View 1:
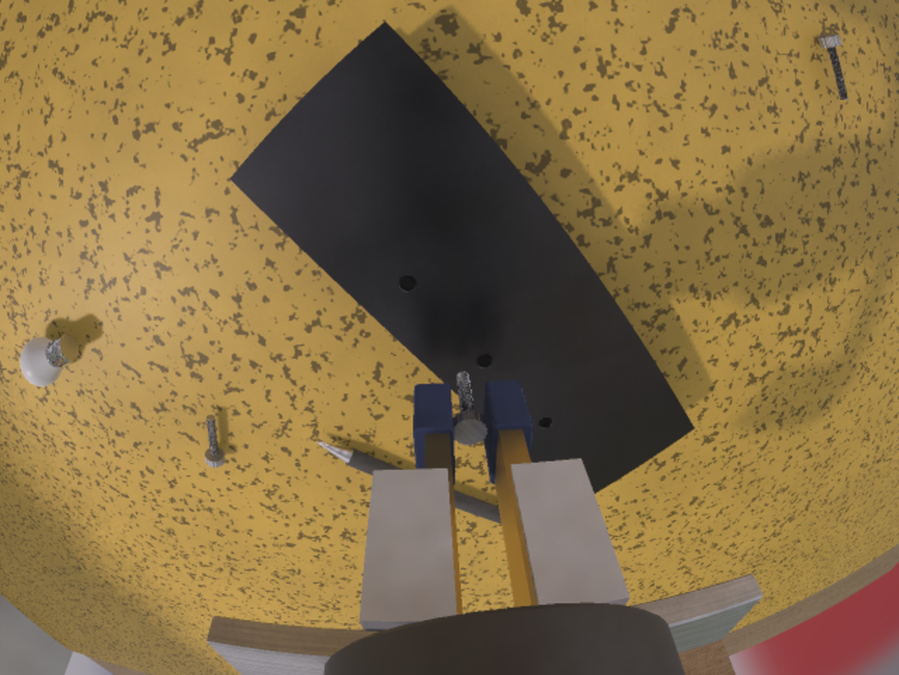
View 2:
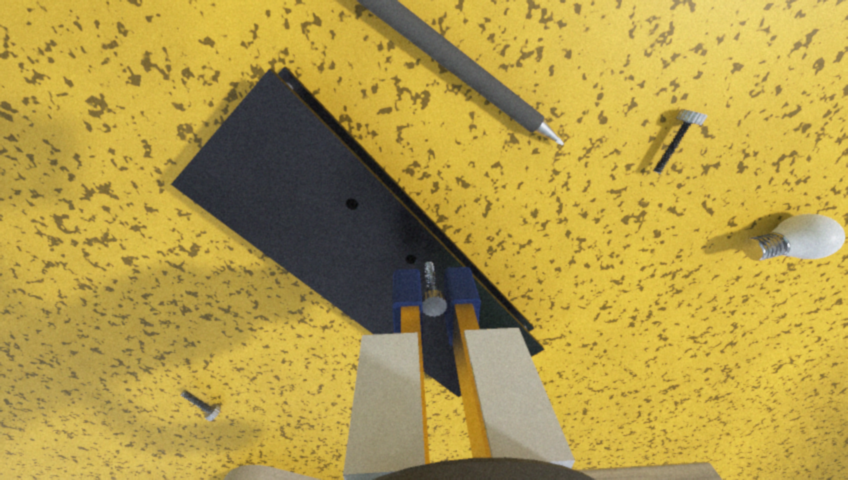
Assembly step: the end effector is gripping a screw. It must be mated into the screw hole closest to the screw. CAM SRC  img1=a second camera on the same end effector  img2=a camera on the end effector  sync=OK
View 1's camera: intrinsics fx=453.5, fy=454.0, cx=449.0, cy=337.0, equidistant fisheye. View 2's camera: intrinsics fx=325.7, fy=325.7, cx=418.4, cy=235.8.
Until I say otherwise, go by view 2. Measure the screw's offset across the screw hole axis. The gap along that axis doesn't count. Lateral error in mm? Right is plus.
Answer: 7.7 mm

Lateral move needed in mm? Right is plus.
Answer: -7.7 mm
